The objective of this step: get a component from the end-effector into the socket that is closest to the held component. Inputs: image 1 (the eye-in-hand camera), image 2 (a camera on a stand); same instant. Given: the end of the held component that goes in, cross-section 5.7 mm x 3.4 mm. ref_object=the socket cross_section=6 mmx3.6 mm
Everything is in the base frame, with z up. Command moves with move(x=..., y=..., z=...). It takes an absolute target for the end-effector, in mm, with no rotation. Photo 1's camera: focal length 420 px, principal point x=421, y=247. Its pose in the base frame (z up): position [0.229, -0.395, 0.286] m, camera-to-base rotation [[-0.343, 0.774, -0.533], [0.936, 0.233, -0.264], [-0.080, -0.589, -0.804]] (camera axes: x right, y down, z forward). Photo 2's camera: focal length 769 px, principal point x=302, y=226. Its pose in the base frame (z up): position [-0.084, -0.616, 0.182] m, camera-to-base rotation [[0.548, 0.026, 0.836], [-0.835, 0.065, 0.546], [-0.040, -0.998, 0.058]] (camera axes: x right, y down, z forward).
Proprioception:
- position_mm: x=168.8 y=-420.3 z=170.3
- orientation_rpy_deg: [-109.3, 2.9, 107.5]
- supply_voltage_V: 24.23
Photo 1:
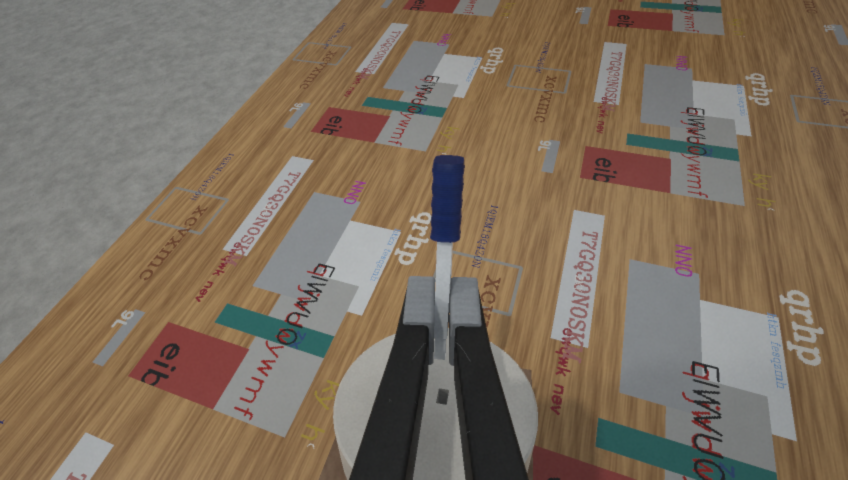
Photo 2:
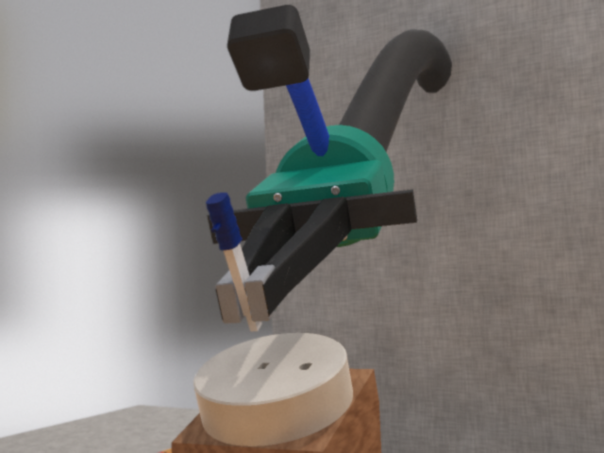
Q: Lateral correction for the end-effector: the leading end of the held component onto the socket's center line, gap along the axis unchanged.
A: move(x=170.2, y=-418.7, z=170.9)

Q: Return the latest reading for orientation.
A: [-109.3, 2.9, 107.5]
